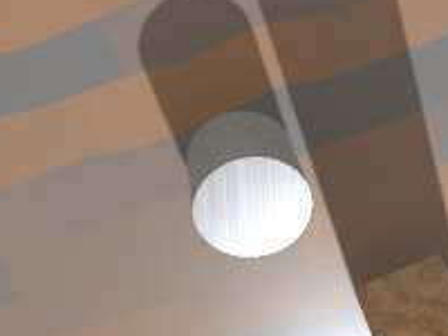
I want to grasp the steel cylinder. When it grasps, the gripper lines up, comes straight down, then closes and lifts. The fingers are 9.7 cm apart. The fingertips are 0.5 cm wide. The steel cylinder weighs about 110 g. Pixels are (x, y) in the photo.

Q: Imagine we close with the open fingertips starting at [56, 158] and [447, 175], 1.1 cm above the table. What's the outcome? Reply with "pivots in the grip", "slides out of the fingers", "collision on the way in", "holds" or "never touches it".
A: holds
